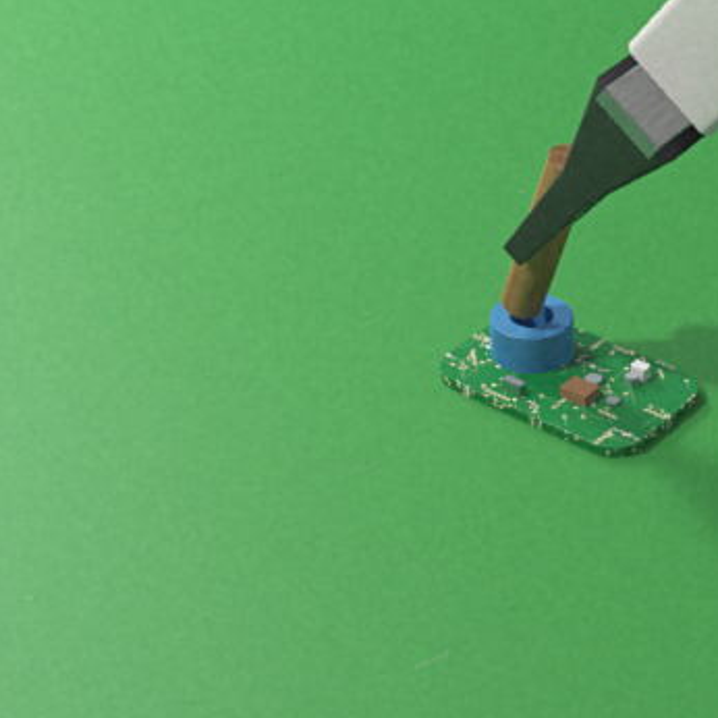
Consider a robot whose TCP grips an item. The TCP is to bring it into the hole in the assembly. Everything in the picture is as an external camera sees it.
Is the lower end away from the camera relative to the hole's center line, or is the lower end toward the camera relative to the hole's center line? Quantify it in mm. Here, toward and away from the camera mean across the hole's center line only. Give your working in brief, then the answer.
Lower end at (521, 303), hole at (531, 315)
Gap along the axis ≈ 7.2 mm
Pushed straight in, it lands at (522, 320)
Its miss has a component of 4.8 px toward the camera
Scale that way ≈ 1.54 px/mm
Offset = 4.8 / 1.54 = 3.1 mm
Final answer: 3.1 mm toward
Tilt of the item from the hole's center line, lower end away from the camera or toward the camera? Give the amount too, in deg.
12° away
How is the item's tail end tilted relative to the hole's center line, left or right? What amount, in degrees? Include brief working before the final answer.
Lower end at (521, 303)
20 mm back along its center line: (535, 262)
If it were straight, that would be at (520, 253)
The difference has a component of 15.1 px right
At about 2.93 px/mm, that's 15.1 / 2.93 = 5.2 mm
Its tail end leans asin(5.2 / 20) = 15° that way, so its lower end points left
Final answer: 15° right
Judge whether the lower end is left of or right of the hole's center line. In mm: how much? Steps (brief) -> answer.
Lower end at (521, 303), hole at (531, 315)
Gap along the axis ≈ 7.2 mm
Pushed straight in, it lands at (522, 320)
Its miss has a component of 9.7 px left
Scale that way ≈ 2.84 px/mm
Offset = 9.7 / 2.84 = 3.4 mm
Final answer: 3.4 mm left
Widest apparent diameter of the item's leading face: 43 px
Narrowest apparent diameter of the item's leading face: 29 px
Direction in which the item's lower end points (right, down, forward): [-0.25, 0.68, 0.69]
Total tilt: 19°
